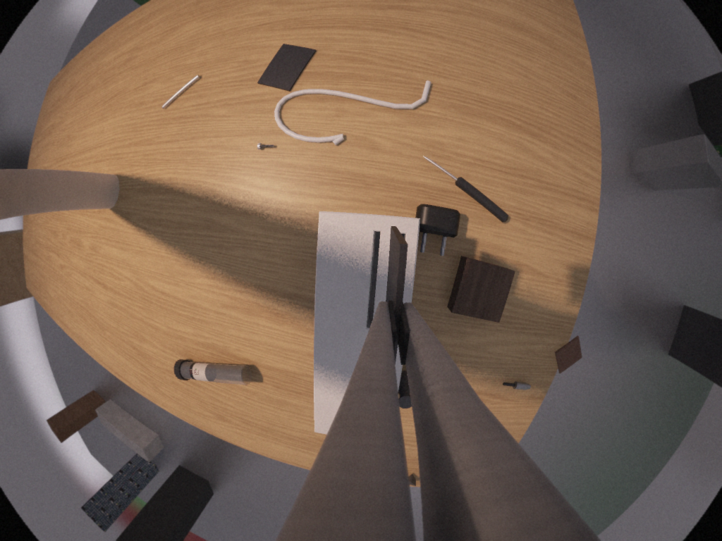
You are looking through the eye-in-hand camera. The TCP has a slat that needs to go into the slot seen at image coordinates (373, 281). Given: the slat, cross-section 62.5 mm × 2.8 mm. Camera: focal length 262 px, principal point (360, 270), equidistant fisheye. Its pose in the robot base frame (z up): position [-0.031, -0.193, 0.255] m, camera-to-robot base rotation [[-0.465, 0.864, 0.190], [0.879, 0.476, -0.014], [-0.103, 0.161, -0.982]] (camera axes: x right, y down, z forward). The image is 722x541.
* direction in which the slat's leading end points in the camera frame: [0.05, -0.29, 0.96]
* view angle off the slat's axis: 20.0°

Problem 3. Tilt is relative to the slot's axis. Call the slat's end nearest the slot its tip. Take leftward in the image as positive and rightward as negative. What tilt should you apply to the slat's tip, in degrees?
-3.0°

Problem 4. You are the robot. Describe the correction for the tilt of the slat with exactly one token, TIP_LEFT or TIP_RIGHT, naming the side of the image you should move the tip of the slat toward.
TIP_RIGHT

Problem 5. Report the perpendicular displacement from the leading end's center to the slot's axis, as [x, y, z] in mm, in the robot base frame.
[8.0, -7.2, 0.0]

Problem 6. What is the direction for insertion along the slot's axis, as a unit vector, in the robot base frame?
[0.00, 0.00, -1.00]
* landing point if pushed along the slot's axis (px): (389, 276)

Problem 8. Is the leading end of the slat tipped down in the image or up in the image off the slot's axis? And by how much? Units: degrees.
up, 7.6°

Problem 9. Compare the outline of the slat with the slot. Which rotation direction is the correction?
Clockwise

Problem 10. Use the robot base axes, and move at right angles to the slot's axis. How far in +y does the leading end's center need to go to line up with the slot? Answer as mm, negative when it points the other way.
-7.2
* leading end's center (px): (389, 283)
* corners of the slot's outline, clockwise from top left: (374, 231), (380, 231), (371, 328), (366, 328)
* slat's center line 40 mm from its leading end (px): (394, 317)

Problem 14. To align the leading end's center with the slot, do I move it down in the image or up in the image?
down
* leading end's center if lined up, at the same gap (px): (370, 290)
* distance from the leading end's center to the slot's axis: 10.8 mm
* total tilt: 8.1°
